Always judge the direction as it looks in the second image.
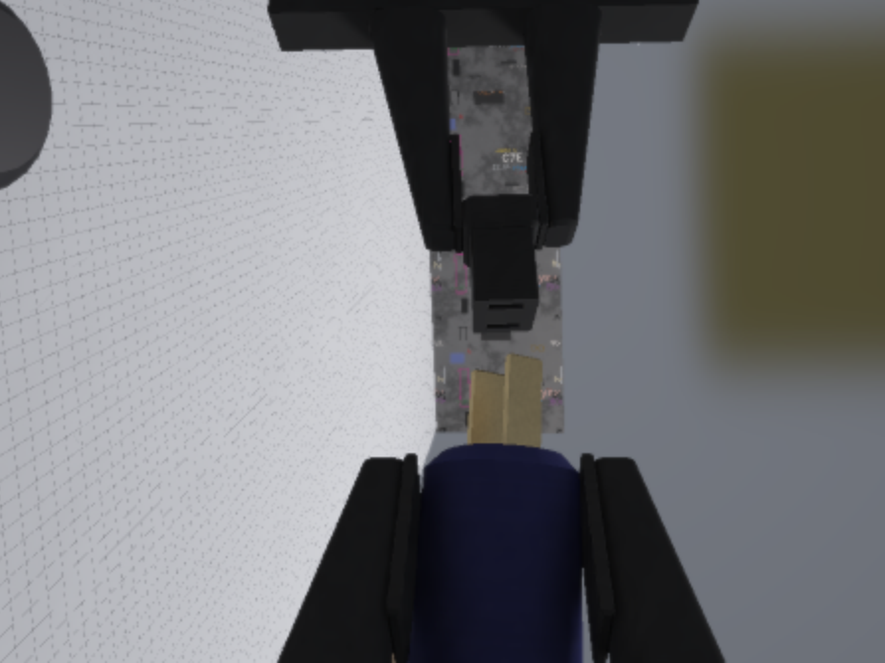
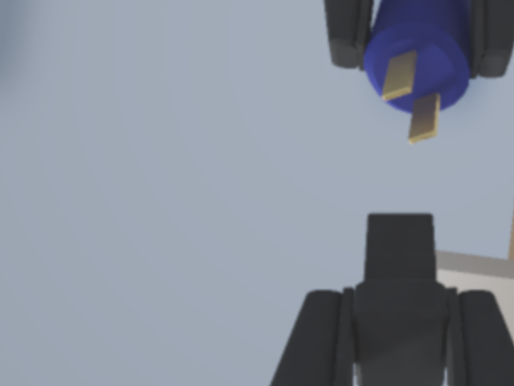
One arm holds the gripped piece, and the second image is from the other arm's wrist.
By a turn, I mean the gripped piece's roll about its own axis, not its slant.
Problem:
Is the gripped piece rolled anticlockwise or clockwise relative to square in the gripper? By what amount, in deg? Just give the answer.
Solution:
Anticlockwise, 29°
